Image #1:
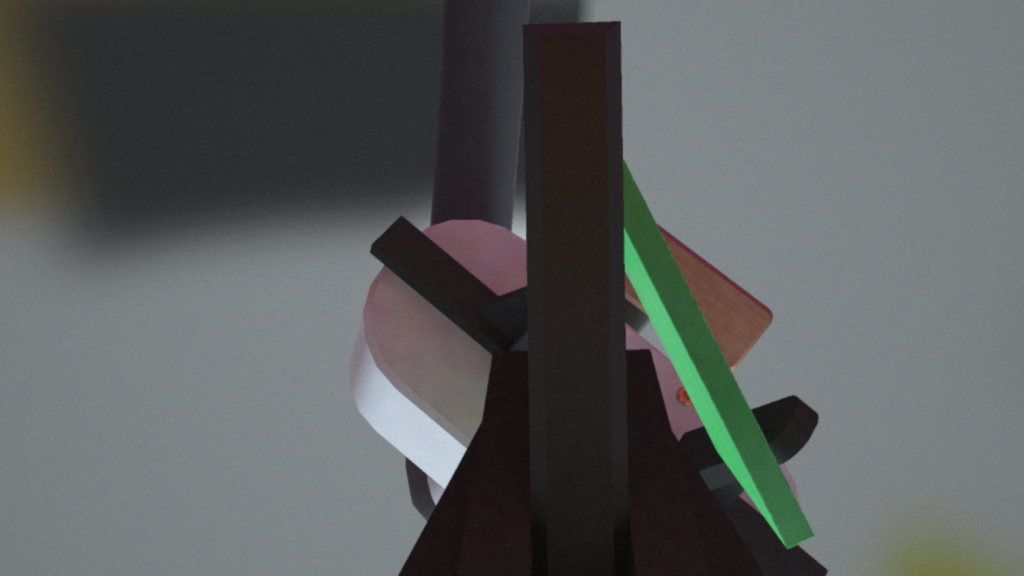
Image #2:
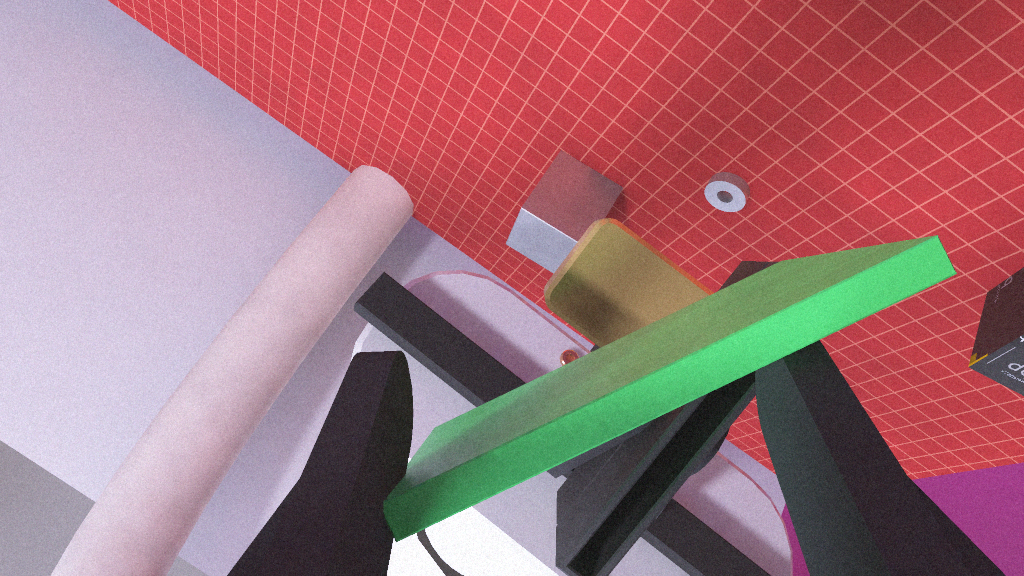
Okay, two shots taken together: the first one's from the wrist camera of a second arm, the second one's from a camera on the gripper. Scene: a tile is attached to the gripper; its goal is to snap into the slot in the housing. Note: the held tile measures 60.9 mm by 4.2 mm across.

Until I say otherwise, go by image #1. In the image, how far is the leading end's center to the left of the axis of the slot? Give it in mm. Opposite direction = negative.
-19
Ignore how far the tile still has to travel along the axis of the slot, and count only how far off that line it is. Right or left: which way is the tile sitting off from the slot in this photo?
right
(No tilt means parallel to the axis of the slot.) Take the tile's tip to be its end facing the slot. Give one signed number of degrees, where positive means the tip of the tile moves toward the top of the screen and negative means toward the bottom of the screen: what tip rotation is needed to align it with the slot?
4.2
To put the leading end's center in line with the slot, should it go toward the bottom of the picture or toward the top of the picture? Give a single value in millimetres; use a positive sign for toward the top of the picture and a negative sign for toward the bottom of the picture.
-2
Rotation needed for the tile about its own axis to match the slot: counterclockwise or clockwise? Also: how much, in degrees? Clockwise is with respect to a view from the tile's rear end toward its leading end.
26.2° counterclockwise
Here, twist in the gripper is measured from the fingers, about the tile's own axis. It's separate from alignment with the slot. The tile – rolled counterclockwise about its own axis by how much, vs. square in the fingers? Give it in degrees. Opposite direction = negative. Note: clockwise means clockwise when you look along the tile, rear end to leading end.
23.2
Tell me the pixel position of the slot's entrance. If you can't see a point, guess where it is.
[568, 368]
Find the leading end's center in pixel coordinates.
[704, 351]
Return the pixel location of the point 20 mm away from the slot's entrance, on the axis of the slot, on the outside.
[566, 353]
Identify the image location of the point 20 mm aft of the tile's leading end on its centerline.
[680, 331]
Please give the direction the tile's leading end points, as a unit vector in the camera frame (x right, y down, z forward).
[-0.06, 0.08, -0.99]
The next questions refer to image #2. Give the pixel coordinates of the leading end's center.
[613, 356]
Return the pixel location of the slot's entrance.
[695, 432]
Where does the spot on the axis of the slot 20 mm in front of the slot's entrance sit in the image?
[721, 465]
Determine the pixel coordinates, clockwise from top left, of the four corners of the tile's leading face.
[434, 427], [780, 260], [792, 284], [446, 451]
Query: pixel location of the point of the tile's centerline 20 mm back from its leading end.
[630, 366]
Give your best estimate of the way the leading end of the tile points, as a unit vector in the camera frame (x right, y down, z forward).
[0.02, 0.02, 1.00]
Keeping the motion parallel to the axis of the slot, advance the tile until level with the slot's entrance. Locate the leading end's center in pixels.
[611, 353]
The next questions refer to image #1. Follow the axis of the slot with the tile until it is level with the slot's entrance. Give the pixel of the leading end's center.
[710, 354]
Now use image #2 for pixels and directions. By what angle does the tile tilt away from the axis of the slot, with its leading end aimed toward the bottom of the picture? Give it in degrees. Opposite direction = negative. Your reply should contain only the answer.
3.4
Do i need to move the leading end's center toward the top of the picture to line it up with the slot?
no
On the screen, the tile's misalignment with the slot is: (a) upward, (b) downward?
(a) upward
